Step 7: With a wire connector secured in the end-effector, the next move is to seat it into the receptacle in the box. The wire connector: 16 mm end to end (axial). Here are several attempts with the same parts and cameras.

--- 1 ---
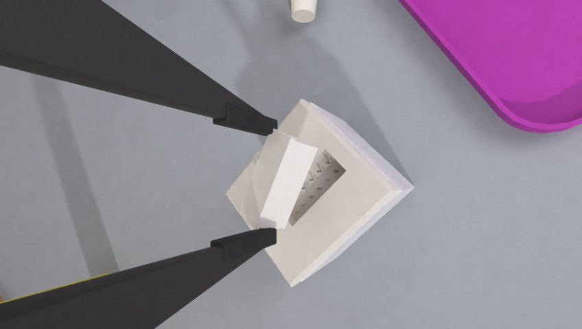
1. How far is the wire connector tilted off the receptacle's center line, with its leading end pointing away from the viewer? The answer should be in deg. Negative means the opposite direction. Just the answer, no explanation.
-19
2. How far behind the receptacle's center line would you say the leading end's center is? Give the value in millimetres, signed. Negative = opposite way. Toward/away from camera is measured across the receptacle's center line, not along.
2
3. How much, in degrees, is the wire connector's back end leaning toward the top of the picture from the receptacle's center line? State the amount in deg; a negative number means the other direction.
9
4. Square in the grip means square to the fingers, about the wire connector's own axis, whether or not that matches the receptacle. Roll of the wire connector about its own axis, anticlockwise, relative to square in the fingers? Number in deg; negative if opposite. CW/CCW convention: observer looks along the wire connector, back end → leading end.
-24
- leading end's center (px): (291, 182)
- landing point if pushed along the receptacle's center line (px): (303, 182)

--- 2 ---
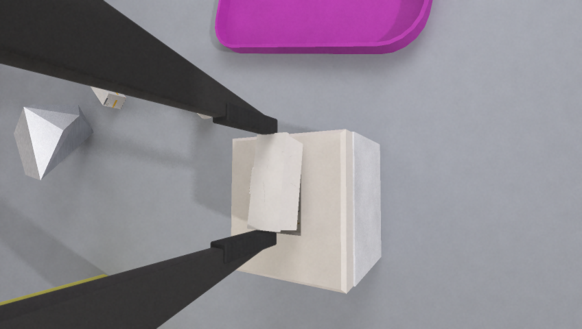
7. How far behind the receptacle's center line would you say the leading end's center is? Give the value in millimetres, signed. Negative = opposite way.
-2
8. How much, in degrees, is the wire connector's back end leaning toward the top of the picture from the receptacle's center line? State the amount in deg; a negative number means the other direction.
9
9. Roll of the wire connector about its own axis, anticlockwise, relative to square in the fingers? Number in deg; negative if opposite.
0
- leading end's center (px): (286, 185)
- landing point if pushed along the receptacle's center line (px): (290, 185)

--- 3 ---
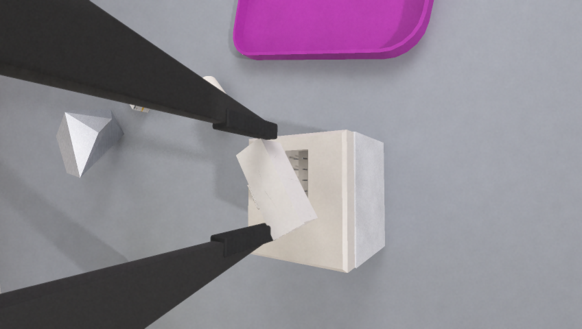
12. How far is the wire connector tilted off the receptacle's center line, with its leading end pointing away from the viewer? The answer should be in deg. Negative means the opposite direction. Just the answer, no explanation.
4
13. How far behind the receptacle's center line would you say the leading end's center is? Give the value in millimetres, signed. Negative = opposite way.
-8
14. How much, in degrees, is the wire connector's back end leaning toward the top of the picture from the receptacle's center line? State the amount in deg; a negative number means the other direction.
0
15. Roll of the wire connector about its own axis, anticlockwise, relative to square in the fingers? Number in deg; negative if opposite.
30
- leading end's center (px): (286, 186)
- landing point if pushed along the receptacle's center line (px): (309, 185)

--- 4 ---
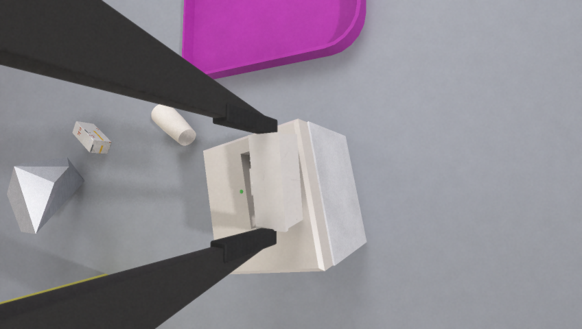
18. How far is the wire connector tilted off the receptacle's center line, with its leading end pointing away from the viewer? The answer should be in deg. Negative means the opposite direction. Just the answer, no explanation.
0
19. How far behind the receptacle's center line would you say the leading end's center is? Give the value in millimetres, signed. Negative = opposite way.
-19
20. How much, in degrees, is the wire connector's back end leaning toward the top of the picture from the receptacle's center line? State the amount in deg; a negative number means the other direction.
-8
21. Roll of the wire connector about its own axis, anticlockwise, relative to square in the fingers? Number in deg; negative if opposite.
0
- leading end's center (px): (286, 177)
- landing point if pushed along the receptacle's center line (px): (289, 177)

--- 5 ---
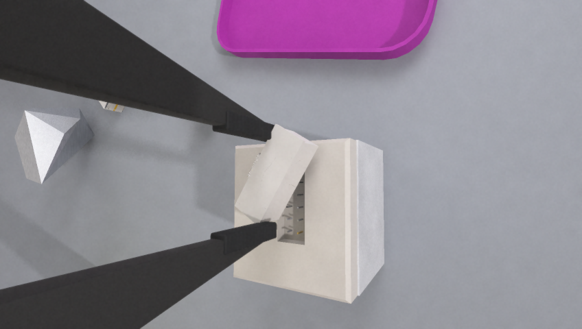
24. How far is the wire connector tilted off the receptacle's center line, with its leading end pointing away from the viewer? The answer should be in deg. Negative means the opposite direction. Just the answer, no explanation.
0
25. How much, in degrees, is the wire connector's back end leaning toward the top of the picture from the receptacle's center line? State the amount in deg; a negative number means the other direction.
0
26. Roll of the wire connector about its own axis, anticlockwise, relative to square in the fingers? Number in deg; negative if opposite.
-31
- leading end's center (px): (286, 175)
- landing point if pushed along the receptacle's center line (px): (290, 175)

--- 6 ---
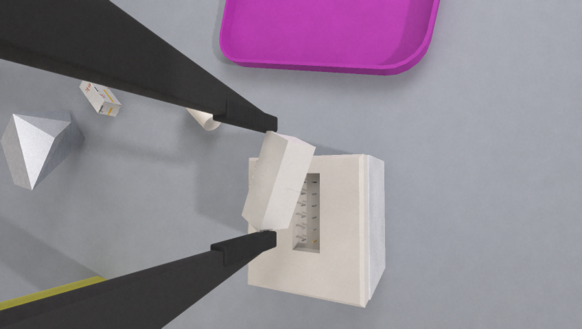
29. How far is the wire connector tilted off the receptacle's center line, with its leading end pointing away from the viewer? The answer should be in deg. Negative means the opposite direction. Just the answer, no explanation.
-21
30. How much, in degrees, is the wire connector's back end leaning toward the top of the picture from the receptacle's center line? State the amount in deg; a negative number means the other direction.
6
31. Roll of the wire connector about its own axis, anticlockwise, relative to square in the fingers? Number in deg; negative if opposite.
-24
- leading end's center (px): (291, 182)
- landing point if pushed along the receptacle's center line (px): (305, 182)

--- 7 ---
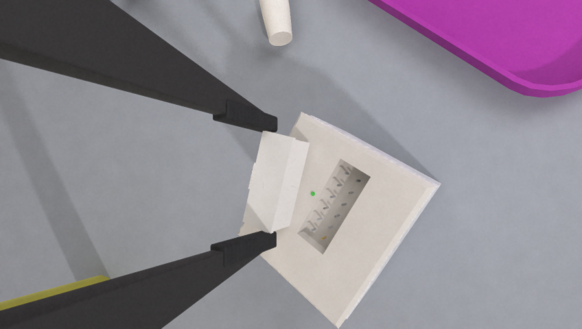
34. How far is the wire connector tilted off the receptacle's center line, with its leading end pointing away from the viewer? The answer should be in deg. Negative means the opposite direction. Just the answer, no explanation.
0
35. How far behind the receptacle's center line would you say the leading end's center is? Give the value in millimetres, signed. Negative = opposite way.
21
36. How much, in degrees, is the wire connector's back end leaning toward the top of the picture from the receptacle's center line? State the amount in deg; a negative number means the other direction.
-1
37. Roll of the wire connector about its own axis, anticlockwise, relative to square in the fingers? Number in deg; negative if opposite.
-16
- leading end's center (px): (286, 180)
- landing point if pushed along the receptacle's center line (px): (287, 180)

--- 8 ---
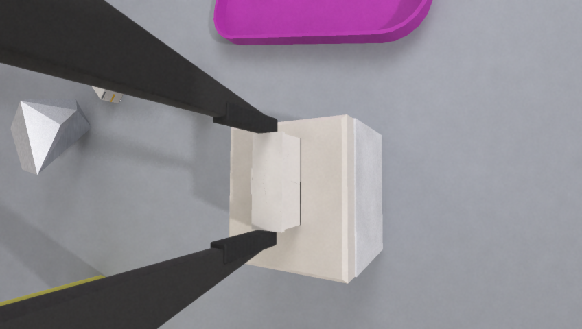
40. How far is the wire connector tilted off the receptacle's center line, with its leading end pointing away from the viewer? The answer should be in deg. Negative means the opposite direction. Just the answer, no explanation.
0
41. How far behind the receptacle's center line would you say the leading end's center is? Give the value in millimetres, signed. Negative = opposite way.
0
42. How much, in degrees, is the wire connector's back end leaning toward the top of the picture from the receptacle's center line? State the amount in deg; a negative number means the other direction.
0
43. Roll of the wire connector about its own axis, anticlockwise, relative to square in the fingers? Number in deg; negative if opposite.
0
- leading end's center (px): (286, 181)
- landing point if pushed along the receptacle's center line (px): (286, 181)
